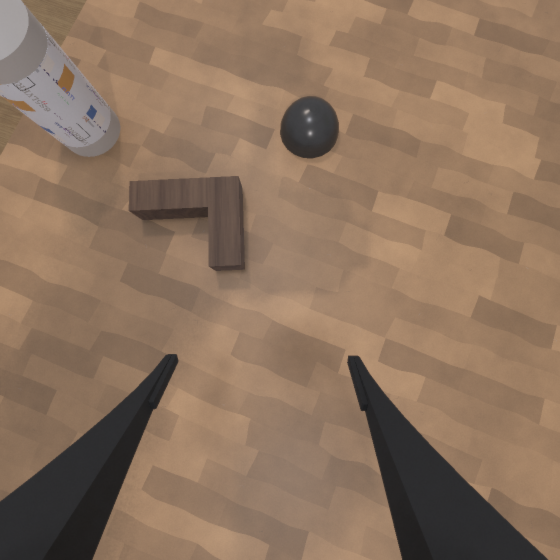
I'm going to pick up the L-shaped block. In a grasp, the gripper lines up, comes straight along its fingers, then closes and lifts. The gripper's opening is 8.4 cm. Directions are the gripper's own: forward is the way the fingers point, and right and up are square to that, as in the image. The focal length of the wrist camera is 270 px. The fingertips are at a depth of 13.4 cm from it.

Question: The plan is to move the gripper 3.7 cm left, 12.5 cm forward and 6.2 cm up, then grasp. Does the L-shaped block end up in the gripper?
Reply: No.
